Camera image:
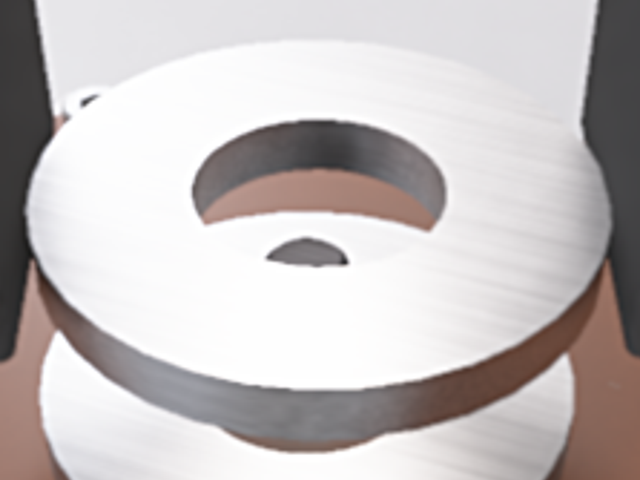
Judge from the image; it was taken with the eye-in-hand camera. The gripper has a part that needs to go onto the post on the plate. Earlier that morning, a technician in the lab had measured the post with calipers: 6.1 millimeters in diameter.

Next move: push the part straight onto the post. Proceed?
Yes. It's lined up and straight, so guide it straight on.
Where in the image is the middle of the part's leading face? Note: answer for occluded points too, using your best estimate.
(318, 242)
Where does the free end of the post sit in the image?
(306, 257)
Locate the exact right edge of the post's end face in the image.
(341, 257)
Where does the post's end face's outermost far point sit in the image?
(306, 236)
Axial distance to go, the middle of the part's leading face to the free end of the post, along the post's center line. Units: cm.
0.13 cm
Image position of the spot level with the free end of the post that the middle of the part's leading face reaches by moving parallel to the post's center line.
(318, 257)
